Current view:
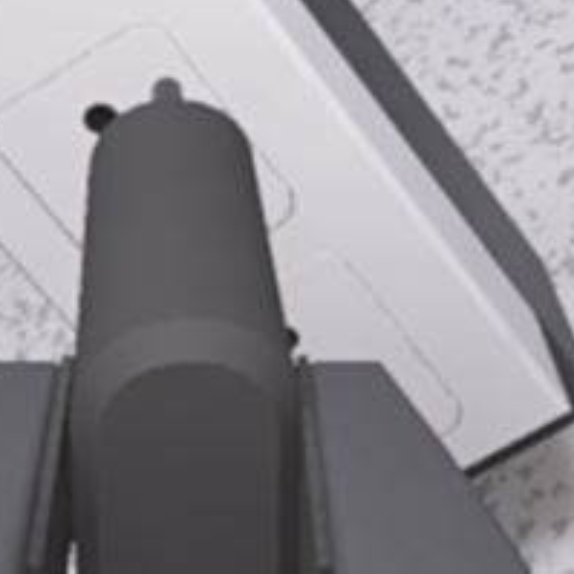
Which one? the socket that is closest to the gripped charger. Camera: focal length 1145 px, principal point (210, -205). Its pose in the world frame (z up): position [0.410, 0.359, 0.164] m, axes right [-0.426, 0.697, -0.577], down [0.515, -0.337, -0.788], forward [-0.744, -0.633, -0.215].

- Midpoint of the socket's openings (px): (142, 168)
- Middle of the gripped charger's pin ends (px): (167, 154)
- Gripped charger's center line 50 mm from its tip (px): (182, 431)
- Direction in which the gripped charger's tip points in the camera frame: [-0.07, -0.21, 0.97]
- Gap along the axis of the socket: 2.3 mm
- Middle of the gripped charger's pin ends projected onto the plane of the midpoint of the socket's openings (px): (168, 144)
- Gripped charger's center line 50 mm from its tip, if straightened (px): (148, 455)
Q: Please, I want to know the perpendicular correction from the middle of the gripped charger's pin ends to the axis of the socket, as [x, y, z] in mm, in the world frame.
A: [2.7, -4.4, -1.0]
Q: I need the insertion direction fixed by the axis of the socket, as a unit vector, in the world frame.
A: [-0.85, -0.52, 0.00]
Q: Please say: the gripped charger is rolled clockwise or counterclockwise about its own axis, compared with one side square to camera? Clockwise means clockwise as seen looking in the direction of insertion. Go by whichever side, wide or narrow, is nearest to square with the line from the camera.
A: Clockwise
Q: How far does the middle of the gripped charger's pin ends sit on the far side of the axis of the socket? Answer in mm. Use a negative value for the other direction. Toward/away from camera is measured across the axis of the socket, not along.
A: -4.1
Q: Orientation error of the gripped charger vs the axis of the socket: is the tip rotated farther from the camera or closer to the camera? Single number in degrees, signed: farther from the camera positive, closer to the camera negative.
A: 3.2
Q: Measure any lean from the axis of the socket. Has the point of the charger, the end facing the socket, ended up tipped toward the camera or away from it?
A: Away from it
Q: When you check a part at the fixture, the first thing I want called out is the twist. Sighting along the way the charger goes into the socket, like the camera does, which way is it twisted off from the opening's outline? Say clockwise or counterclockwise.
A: clockwise
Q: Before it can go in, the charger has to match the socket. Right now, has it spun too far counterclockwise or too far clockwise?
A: clockwise
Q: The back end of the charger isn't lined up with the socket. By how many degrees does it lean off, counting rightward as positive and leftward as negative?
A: +3.5°
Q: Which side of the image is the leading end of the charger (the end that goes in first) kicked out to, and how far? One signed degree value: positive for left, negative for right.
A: 3.5°
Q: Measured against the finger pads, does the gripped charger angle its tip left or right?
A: Left
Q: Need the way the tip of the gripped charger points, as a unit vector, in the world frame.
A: [-0.81, -0.59, 0.00]
